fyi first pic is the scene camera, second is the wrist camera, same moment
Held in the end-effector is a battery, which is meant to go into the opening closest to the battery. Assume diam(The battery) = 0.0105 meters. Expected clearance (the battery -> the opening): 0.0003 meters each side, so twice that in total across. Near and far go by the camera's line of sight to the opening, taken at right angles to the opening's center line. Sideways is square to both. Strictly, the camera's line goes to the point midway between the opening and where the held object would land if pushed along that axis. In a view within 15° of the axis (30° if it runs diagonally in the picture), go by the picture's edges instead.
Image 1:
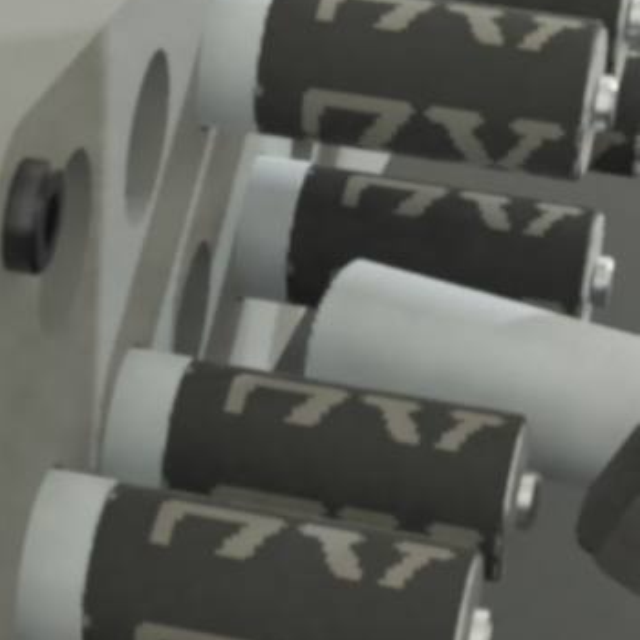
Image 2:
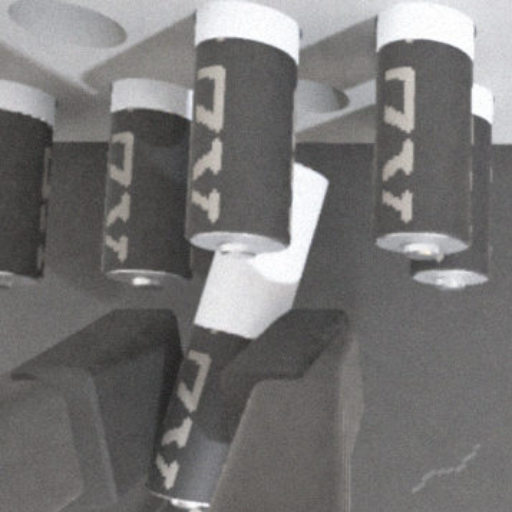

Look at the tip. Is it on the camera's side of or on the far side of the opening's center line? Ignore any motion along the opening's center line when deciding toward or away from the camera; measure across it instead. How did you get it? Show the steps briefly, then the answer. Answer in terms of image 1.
Image 1: tip at (336, 334), opening at (191, 320)
Image 2: tip at (288, 167), opening at (306, 97)
Let g be the gap along the axis, d the offset away from image 1's camera, and s the offset downward in image 1
s ≈ -0.7 mm
In image 1 it looks 9.7 mm out along the axis: 0.98 g + 0.17 d = 9.7
In image 2 it looks -1.9 mm across the axis (right is positive): 1.0 d - 0.07 s = -1.9
Solving: g = 10.2 mm, d = -1.9 mm
So: camera's side
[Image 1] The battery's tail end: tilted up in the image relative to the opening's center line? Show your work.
Tip at (336, 334)
20 mm back along its center line: (619, 416)
If it were straight, that would be at (638, 384)
The difference has a component of 33.9 px down in the image
At about 15.45 px/mm, that's 33.9 / 15.45 = 2.2 mm
Its tail end leans asin(2.2 / 20) = 6° that way, so its tip points up in the image
So: no
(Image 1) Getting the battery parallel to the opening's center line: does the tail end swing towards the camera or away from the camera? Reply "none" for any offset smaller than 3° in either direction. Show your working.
If it were straight, the battery would be seen about 82° from end-on
It's seen about 69° from end-on
Its tail end leans 82 - 69 = 13° towards the camera, so its tip points away from the camera
So: away
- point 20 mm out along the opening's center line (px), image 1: (484, 369)
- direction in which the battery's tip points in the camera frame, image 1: [-0.84, -0.25, 0.48]
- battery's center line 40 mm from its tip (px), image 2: (198, 465)
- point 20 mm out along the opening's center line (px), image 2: (301, 243)
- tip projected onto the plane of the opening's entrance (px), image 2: (291, 92)
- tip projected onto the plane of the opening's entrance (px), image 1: (188, 310)
